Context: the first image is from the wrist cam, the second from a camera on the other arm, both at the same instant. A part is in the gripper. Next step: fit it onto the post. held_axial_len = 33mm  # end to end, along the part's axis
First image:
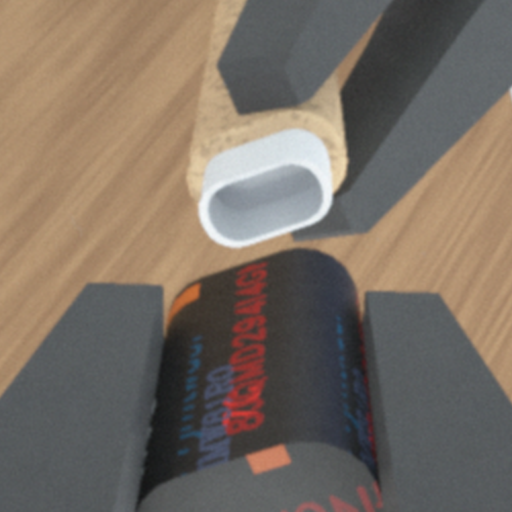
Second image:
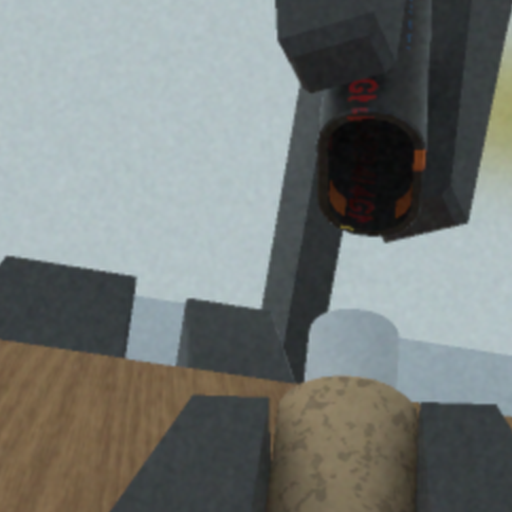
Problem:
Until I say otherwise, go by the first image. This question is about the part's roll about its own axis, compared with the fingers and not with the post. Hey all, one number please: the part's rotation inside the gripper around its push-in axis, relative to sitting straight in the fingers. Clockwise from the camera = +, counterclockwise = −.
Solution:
-22°
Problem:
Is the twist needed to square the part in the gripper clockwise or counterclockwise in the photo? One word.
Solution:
clockwise
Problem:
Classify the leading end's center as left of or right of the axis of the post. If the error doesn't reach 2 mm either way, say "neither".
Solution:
neither
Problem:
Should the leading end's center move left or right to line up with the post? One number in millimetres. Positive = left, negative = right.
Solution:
0
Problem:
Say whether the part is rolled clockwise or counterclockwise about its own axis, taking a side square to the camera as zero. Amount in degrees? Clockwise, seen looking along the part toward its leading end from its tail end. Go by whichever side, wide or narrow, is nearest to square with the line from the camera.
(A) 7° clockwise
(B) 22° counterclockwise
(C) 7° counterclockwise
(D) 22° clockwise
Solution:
B
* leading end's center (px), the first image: (263, 312)
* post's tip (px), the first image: (265, 203)
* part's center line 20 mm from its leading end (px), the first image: (260, 424)
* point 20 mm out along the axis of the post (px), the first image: (262, 280)
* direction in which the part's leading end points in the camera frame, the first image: [-0.03, -0.47, 0.88]
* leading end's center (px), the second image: (370, 177)
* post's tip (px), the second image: (354, 362)
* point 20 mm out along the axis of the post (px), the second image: (364, 226)
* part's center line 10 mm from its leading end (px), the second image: (374, 121)
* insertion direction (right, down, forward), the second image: [-0.04, 0.80, -0.60]
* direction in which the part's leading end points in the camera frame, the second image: [-0.04, 0.80, -0.60]
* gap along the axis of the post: 28 mm
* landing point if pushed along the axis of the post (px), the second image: (356, 360)
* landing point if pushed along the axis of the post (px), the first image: (267, 200)
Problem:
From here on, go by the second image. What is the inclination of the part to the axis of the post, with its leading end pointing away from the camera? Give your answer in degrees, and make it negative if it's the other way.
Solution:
0
